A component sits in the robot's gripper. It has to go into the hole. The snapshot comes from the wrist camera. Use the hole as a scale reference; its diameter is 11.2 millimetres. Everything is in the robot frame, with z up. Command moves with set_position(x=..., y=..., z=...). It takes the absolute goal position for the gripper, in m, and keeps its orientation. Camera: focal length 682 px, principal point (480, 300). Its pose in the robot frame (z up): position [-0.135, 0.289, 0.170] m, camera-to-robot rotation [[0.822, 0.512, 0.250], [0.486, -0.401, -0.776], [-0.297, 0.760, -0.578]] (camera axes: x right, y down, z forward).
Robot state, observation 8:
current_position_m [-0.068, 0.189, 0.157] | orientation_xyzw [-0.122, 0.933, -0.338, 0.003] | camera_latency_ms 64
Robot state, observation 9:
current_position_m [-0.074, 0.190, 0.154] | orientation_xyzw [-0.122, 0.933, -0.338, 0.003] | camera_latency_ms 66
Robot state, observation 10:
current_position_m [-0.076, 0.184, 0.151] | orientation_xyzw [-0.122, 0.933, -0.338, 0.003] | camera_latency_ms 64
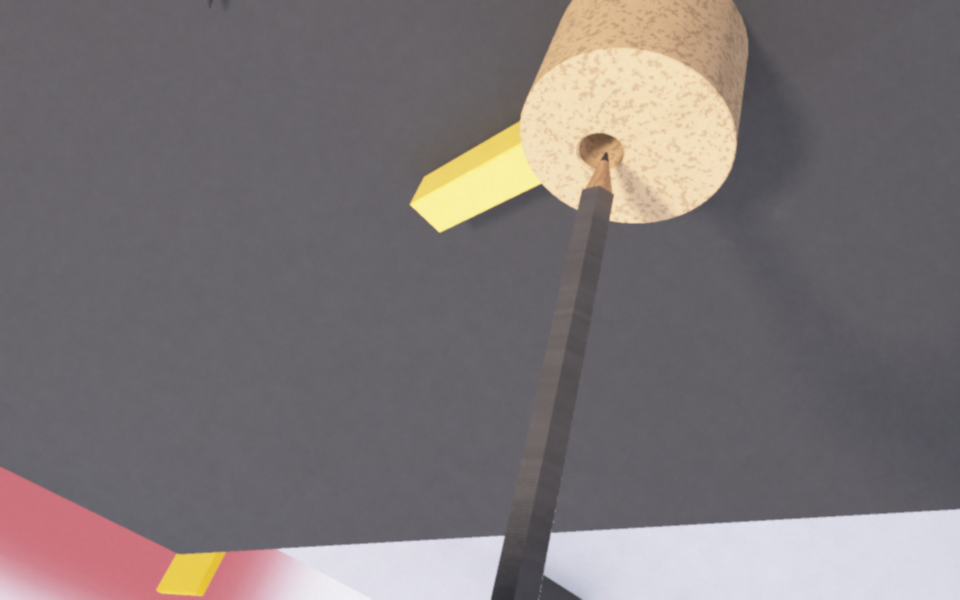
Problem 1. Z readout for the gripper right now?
0.151

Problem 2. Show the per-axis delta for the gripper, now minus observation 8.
[-0.008, -0.005, -0.006]

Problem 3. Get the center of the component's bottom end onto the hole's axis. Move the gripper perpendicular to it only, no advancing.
set_position(x=-0.077, y=0.182, z=0.151)

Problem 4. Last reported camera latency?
64 ms
